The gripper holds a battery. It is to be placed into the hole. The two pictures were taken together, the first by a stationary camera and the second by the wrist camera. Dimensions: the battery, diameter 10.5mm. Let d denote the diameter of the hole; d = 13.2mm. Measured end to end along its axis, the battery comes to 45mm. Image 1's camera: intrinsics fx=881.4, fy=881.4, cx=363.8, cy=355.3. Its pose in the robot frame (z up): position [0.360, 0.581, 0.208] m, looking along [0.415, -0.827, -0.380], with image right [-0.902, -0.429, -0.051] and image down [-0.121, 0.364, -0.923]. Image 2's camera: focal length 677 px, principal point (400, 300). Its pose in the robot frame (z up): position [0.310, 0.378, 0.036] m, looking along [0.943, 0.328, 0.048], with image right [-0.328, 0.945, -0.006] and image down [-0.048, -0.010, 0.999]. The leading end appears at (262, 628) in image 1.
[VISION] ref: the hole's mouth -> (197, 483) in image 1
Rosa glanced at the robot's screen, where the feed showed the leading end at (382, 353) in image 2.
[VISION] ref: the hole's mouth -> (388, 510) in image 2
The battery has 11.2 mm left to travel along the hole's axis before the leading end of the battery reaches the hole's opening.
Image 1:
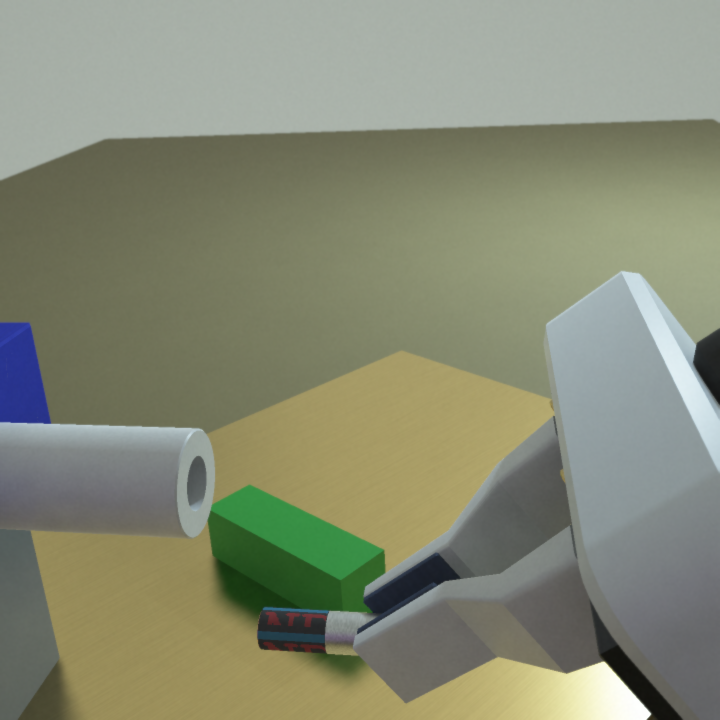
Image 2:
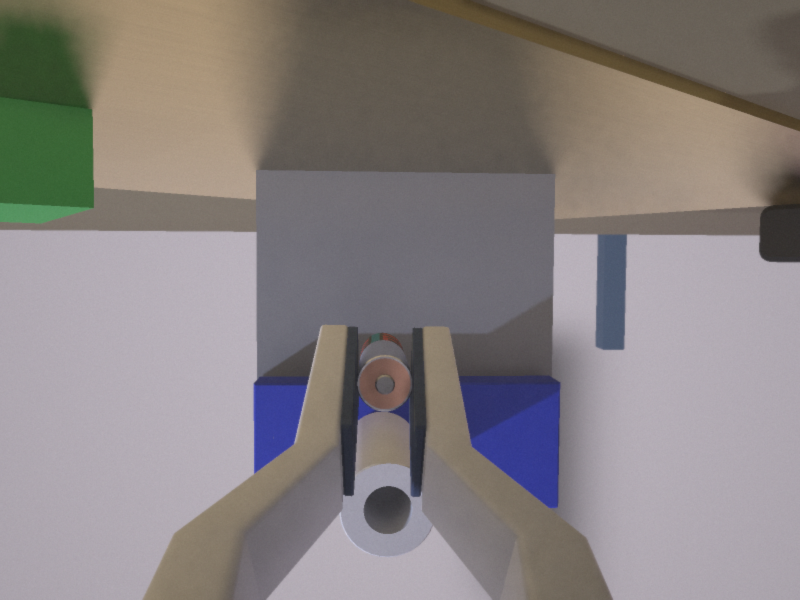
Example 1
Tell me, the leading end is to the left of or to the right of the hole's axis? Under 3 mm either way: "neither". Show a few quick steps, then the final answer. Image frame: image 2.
Leading end at (382, 353), hole at (388, 510)
Gap along the axis ≈ 11.2 mm
Pushed straight in, it lands at (381, 348)
Its miss has a component of 6.9 px left
Scale that way ≈ 3.74 px/mm
Offset = 6.9 / 3.74 = 1.8 mm
Answer: neither
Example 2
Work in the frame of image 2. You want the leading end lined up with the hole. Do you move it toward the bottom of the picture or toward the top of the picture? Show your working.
Leading end at (382, 353), hole at (388, 510)
Gap along the axis ≈ 11.2 mm
Pushed straight in, it lands at (381, 348)
Its miss has a component of 162.1 px toward the top of the picture
Scale that way ≈ 3.7 px/mm
Offset = 162.1 / 3.7 = 43.8 mm
Answer: down
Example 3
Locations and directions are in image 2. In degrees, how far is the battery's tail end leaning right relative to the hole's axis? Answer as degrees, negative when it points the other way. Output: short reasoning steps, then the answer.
Leading end at (382, 353)
30 mm back along its center line: (383, 372)
If it were straight, that would be at (386, 372)
The difference has a component of 2.3 px left
At about 4.88 px/mm, that's 2.3 / 4.88 = 0.5 mm
Its tail end leans asin(0.5 / 30) = 1° that way, so its leading end points right
Answer: -1
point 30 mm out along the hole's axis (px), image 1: (319, 488)
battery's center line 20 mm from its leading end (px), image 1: (338, 632)
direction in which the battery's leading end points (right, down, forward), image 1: [-0.99, -0.01, 0.15]
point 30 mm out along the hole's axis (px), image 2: (392, 557)
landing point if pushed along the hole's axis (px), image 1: (220, 625)
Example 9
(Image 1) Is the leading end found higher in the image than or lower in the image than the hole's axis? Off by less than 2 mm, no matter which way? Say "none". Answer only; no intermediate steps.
lower
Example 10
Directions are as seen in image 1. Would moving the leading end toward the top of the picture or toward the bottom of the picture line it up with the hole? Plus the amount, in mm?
up, 34.1 mm
